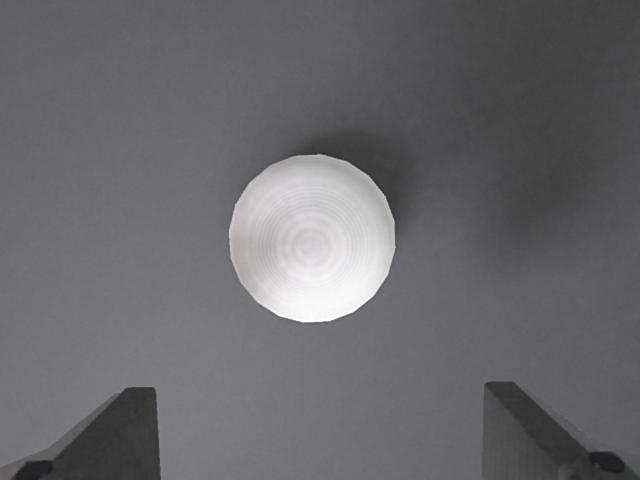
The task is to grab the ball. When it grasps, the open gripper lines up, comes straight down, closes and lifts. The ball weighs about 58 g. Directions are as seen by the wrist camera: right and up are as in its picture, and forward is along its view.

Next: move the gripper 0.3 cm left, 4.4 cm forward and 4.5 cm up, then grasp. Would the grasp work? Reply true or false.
true
